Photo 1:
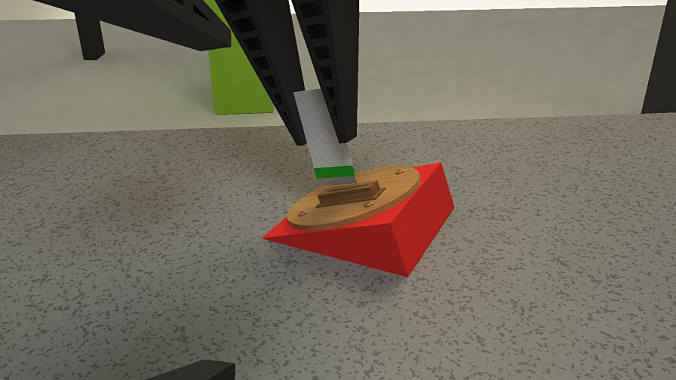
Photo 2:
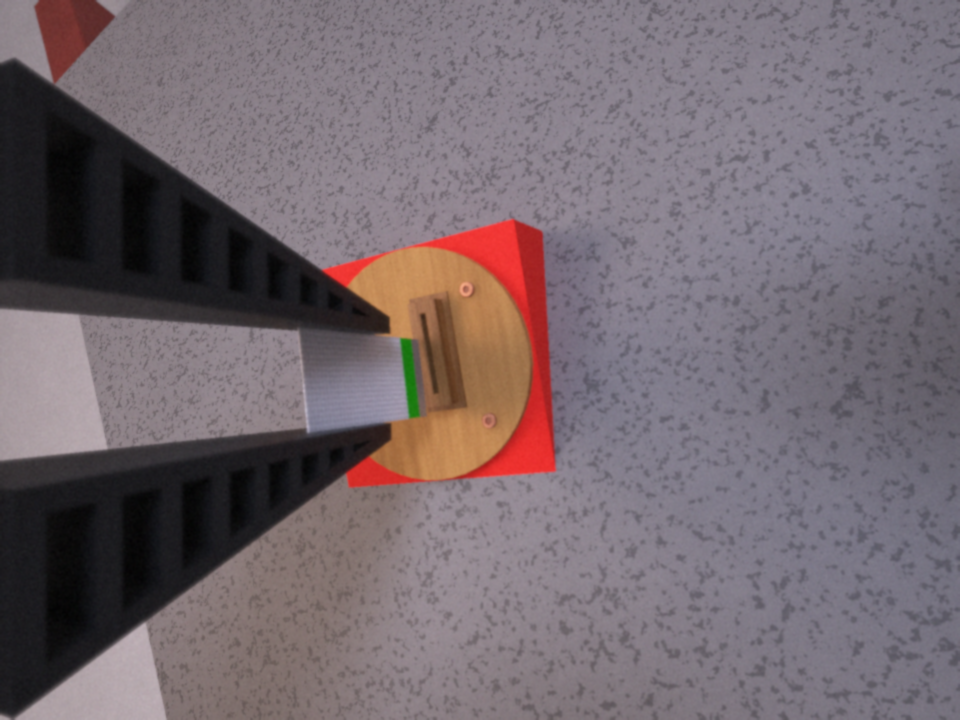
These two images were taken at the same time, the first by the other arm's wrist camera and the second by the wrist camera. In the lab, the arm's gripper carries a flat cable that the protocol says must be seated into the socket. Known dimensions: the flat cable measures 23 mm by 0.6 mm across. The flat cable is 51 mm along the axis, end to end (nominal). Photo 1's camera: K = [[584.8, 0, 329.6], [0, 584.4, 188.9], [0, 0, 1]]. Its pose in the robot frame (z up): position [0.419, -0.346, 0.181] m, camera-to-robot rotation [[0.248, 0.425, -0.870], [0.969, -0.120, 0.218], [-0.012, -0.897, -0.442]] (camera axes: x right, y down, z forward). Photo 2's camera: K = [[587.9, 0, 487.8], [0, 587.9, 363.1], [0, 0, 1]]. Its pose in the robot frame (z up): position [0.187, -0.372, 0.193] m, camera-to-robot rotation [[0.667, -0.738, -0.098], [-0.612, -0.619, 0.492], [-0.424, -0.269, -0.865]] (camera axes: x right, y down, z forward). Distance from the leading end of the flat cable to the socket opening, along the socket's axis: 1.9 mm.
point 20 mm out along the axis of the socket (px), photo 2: (392, 358)
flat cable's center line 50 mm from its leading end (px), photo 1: (313, 91)
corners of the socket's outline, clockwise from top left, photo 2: (420, 314), (424, 313), (438, 393), (433, 393)
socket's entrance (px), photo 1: (346, 188)
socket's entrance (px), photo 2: (429, 353)
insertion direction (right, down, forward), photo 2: [0.39, -0.08, 0.92]
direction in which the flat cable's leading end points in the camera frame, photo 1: [0.24, 0.92, 0.32]

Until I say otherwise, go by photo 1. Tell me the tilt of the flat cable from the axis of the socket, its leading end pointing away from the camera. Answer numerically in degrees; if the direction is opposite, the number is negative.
3
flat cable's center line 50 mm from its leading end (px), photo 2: (305, 379)
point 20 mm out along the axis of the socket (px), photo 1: (334, 151)
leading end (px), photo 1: (337, 184)

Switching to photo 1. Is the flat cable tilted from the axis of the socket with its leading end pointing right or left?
left

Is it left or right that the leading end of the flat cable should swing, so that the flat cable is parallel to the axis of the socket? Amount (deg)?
right, 5 deg

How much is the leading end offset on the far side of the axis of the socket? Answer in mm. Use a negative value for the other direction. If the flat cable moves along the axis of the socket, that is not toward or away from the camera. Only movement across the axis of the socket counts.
6

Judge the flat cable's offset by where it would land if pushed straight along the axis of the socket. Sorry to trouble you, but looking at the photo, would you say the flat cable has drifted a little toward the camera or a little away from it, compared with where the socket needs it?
away
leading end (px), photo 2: (421, 377)

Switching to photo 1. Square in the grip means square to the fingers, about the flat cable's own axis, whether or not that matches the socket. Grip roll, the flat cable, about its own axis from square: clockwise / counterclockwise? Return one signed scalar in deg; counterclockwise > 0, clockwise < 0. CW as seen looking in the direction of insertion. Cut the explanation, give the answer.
7

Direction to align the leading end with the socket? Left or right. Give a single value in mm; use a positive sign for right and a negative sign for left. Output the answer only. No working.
4

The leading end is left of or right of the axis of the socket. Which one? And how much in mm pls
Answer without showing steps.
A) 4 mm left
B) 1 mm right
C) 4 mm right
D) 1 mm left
A
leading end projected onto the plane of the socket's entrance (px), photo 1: (338, 187)
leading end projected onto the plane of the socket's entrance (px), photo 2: (424, 377)
